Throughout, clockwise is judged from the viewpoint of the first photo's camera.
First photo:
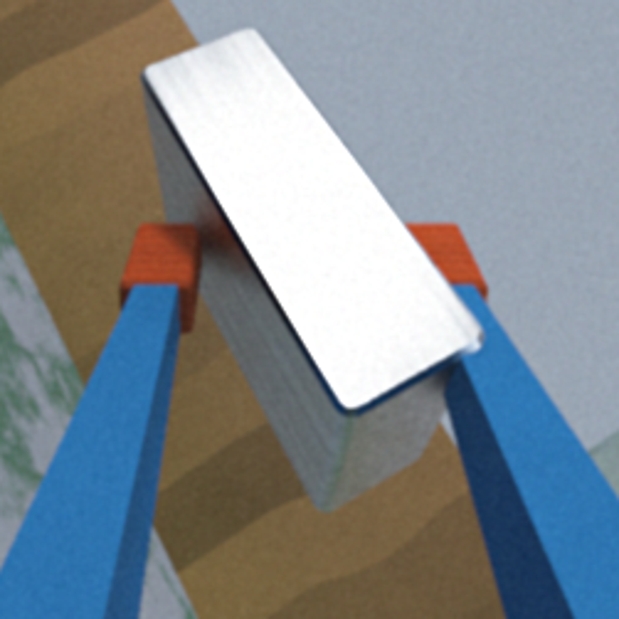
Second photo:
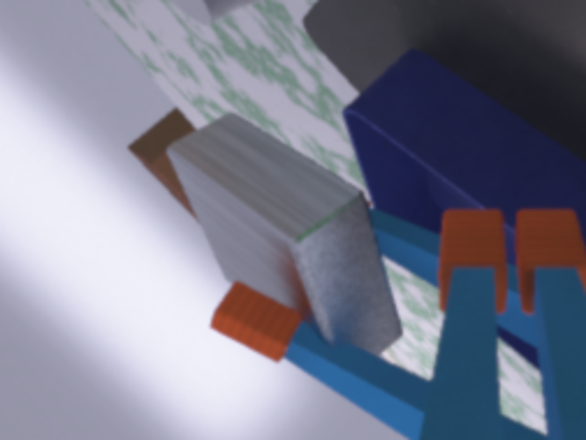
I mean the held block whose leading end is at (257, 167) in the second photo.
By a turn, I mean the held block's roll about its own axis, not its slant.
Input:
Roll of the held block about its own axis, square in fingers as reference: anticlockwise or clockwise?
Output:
anticlockwise
